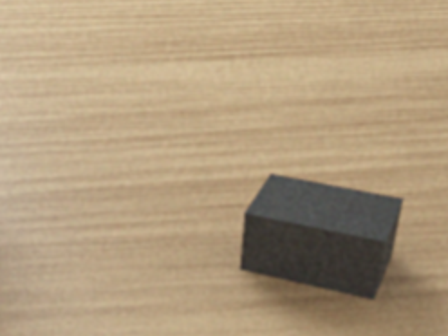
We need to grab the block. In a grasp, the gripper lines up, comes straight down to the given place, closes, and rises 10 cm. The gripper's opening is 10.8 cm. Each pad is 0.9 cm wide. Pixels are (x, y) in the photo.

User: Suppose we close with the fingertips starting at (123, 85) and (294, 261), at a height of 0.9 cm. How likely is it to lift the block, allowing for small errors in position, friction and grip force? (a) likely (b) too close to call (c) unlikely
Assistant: c
